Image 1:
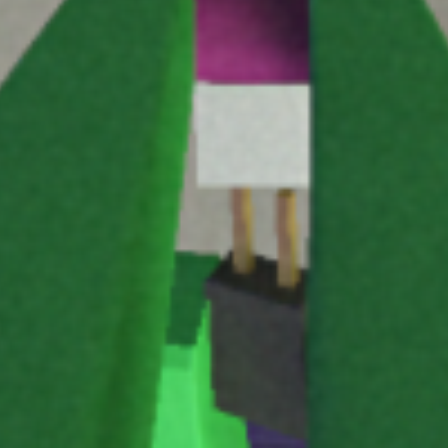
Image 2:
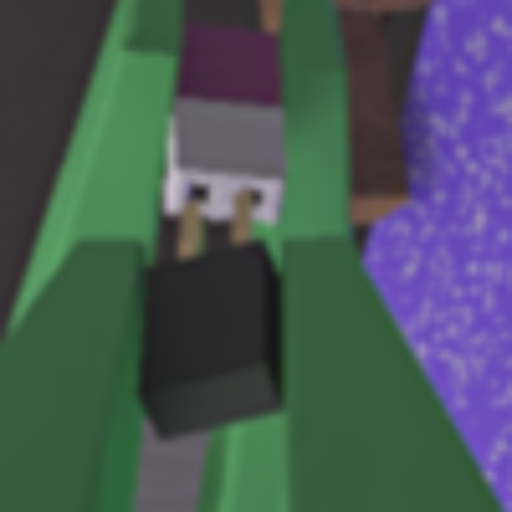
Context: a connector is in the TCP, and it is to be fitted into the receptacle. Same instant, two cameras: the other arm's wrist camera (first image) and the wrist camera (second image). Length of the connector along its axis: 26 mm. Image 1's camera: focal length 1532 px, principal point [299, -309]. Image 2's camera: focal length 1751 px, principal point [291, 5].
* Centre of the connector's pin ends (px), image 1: [263, 186]
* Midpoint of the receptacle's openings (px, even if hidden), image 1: [253, 171]
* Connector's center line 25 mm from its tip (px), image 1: [270, 396]
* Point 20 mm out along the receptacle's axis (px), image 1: [254, 342]
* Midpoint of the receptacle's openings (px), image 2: [226, 196]
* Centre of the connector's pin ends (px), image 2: [218, 203]
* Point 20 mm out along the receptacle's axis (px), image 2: [228, 340]
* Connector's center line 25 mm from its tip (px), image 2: [211, 391]
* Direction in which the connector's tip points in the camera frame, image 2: [-0.01, -0.52, 0.85]
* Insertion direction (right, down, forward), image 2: [-0.04, -0.53, 0.85]
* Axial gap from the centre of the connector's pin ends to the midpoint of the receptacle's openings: 2.3 mm
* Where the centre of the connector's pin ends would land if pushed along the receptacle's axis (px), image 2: [218, 188]
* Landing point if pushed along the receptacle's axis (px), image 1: [262, 166]
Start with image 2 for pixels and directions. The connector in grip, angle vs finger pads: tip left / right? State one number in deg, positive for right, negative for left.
0
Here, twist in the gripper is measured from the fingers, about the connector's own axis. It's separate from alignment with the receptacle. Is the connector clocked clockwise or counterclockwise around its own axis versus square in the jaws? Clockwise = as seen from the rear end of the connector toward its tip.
Counterclockwise
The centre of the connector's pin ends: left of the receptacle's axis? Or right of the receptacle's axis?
Left
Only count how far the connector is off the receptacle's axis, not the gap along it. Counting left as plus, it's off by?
0.7 mm
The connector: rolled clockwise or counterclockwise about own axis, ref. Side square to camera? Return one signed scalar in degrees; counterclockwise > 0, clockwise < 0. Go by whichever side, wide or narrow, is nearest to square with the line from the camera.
21
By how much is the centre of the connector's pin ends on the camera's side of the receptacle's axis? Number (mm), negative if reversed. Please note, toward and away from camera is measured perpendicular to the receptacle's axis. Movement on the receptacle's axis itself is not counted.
1.0
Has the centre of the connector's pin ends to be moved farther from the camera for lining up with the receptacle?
Yes
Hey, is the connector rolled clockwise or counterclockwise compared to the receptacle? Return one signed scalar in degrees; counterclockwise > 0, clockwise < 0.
26
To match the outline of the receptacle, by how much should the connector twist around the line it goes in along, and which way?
Clockwise, 26°.
